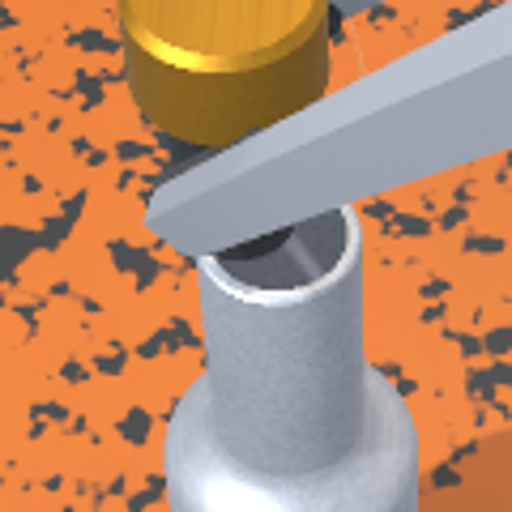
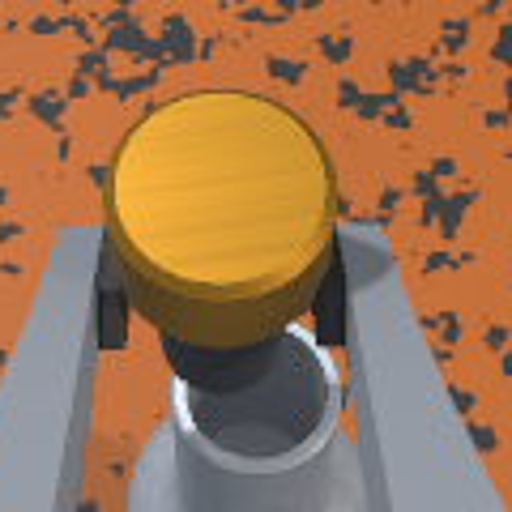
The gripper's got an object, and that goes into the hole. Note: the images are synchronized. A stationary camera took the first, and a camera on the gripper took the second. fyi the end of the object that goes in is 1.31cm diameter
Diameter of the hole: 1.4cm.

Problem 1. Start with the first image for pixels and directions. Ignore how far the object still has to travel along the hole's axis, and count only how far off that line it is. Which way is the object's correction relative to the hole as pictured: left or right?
Right
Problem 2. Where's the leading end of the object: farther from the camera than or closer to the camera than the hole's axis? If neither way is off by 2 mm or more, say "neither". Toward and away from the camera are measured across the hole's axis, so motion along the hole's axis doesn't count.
Closer
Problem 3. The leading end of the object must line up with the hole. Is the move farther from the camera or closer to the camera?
Farther
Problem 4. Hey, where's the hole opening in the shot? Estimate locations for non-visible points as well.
(278,234)
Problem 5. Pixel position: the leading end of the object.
(239,213)
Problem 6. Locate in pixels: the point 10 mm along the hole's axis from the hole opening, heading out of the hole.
(274,171)
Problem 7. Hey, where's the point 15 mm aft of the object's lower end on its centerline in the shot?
(231,113)
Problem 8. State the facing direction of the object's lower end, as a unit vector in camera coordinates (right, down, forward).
[-0.03, 0.52, 0.85]
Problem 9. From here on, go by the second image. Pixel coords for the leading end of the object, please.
(221,337)
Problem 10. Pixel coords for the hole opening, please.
(256,390)
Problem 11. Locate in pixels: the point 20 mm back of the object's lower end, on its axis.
(220,250)
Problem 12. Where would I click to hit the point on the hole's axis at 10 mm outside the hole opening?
(258,353)
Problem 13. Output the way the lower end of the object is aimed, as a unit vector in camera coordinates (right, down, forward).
[0.00, 0.38, 0.92]
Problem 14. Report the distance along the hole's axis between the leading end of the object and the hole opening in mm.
7.0 mm
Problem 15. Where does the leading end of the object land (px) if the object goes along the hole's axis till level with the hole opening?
(221,363)
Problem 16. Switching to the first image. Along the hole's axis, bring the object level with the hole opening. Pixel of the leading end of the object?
(243,257)
